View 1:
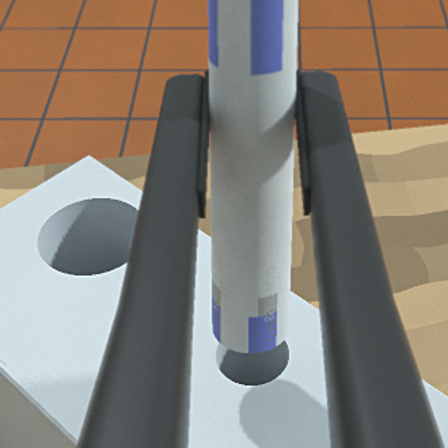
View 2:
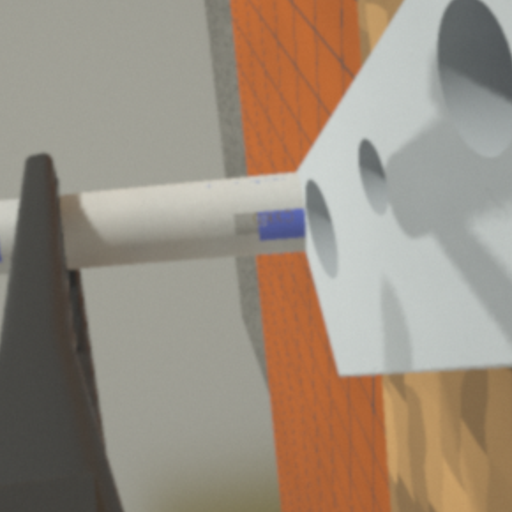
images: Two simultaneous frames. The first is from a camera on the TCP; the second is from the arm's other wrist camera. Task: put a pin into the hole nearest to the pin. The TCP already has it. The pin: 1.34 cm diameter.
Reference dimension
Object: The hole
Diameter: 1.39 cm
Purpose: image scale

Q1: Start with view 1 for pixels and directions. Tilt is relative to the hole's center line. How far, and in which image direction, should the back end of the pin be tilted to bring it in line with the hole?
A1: 1.6° to the left

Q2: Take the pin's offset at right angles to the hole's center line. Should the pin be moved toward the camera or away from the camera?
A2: away from the camera

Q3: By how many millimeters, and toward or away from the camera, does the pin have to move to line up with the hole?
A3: 5.5 mm away from the camera.

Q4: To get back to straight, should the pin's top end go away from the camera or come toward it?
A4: Toward

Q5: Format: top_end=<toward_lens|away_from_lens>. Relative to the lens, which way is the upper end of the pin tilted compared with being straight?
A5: top_end=away_from_lens

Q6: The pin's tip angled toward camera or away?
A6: toward
